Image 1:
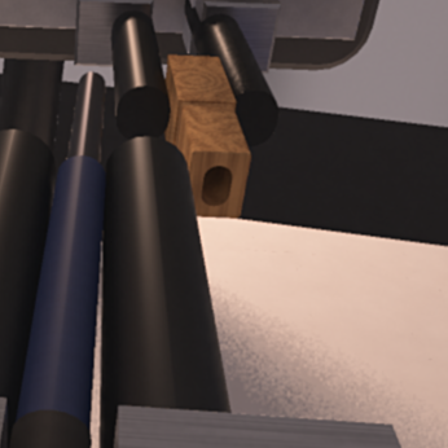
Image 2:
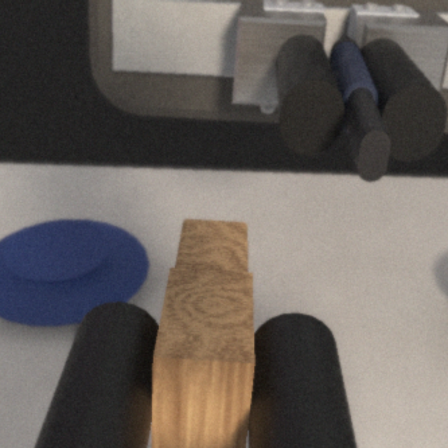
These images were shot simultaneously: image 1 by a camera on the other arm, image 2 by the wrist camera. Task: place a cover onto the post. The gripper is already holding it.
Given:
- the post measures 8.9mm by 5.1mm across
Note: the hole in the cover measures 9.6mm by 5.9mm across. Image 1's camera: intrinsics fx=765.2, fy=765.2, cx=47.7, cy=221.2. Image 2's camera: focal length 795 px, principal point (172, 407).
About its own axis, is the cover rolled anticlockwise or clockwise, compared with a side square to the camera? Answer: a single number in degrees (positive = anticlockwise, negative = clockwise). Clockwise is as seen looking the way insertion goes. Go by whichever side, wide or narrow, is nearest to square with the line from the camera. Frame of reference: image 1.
21.0
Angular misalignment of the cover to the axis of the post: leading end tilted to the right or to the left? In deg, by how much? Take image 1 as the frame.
right, 2.6 degrees
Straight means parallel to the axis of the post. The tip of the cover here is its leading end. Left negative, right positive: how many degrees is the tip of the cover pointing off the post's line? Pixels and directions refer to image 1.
2.6°
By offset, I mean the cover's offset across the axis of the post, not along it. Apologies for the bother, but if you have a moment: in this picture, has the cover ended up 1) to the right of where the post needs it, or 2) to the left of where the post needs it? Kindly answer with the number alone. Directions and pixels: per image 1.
1
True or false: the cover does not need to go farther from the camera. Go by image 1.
True
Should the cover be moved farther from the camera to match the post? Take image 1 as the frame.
No
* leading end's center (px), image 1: (216, 186)
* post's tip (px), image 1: (91, 94)
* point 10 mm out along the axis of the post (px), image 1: (93, 74)
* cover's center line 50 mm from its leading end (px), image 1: (190, 89)
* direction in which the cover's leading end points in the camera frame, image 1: [-0.05, 0.54, -0.84]
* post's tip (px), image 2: (373, 156)
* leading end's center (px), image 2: (212, 260)
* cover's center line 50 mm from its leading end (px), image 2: (201, 406)
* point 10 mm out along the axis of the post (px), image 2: (379, 174)
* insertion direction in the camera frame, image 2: [0.12, -0.55, 0.83]
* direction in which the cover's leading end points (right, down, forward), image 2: [0.07, -0.55, 0.83]
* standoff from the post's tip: 3.2 mm
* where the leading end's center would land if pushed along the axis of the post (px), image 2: (214, 253)
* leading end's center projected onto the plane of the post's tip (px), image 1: (218, 194)
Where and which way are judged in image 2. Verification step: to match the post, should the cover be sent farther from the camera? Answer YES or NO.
NO
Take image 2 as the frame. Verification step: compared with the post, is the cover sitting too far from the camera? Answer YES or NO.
YES
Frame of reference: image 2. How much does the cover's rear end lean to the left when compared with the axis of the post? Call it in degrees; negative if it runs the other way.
-2.6
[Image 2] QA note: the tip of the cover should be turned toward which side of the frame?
Right
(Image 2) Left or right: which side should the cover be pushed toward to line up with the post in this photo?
right
